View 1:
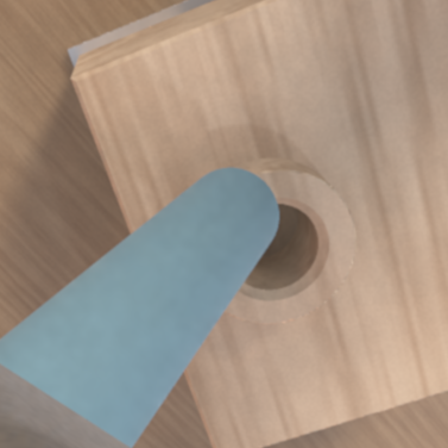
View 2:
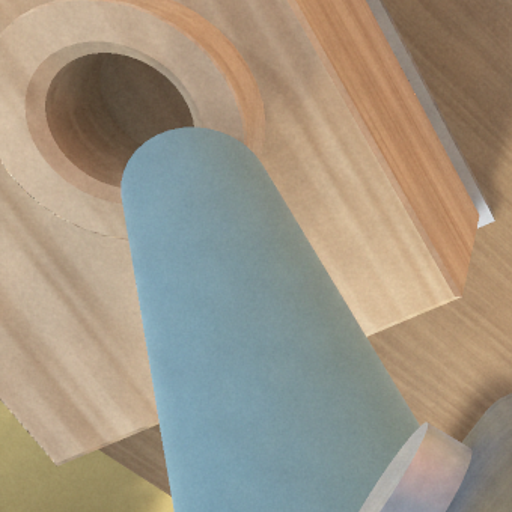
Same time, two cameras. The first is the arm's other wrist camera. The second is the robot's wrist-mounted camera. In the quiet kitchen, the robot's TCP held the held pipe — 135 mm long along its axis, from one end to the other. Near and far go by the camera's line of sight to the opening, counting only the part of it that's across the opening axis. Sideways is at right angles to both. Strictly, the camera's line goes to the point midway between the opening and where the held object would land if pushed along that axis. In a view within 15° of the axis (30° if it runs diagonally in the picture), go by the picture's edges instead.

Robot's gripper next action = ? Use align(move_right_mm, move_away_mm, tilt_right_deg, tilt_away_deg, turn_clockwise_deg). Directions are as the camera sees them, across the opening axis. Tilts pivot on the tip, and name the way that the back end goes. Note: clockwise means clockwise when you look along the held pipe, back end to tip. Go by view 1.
align(4.9, 14.5, 18, 12, 0)
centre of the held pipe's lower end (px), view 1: [231, 215]
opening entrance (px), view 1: [274, 250]
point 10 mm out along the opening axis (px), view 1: [282, 265]
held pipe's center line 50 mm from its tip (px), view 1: [160, 291]
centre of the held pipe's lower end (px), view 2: [198, 194]
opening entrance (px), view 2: [116, 125]
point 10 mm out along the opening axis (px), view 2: [90, 141]
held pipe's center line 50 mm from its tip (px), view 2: [242, 308]
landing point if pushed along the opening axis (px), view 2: [208, 185]
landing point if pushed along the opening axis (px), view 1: [228, 208]
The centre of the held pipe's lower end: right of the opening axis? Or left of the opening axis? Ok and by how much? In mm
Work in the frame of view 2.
right, 11 mm
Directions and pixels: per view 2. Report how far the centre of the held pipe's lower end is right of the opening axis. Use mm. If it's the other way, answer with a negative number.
11
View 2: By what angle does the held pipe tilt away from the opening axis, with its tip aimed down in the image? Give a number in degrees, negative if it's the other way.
-1
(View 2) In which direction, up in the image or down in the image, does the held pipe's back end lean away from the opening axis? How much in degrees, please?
down, 1 deg
